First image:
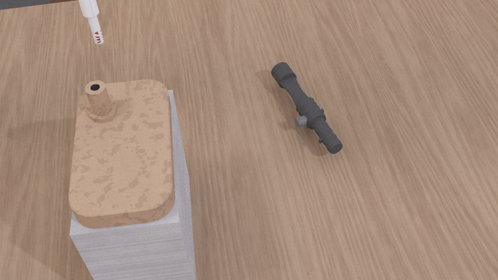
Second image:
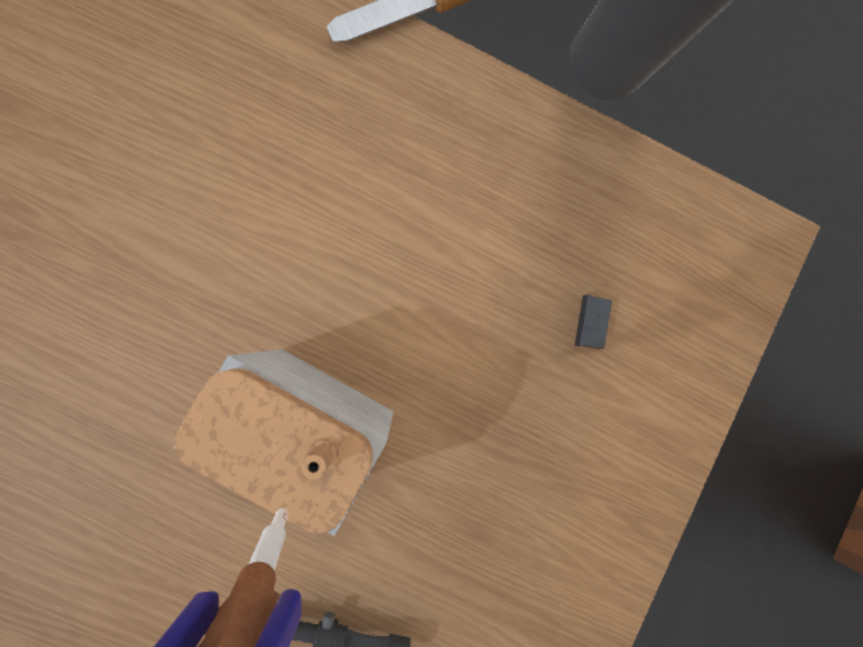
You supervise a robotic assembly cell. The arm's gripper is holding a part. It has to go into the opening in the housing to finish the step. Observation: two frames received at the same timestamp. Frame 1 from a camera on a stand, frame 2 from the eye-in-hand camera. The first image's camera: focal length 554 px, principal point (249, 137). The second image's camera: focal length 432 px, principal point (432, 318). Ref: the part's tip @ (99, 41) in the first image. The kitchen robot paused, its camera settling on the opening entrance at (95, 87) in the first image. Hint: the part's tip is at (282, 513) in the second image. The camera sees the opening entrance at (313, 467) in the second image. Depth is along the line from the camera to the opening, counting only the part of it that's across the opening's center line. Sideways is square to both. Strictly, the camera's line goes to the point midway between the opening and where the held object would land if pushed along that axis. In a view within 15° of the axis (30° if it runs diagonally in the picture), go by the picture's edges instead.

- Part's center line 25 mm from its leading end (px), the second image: (266, 554)
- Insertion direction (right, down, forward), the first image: [0.02, 0.64, 0.77]

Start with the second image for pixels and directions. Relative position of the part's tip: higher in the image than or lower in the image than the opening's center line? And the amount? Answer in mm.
Lower, 7 mm

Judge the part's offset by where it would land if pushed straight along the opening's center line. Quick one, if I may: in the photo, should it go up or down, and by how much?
Up, 7 mm
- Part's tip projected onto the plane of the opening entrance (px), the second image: (302, 485)
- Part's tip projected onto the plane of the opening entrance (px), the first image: (112, 85)

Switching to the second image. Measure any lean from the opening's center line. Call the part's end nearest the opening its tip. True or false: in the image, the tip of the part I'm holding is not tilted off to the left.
False

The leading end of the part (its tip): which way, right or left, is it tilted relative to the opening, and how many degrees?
Left, 7°
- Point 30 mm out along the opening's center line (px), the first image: (78, 37)

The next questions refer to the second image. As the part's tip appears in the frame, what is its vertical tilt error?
Tip tilted up

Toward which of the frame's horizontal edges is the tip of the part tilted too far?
Toward the top edge
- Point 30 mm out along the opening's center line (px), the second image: (292, 495)
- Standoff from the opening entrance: 27 mm

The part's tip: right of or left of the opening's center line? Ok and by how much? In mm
Left, 4 mm
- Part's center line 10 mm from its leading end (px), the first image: (93, 21)

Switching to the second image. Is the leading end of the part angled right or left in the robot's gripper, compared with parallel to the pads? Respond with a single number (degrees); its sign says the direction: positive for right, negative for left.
-8
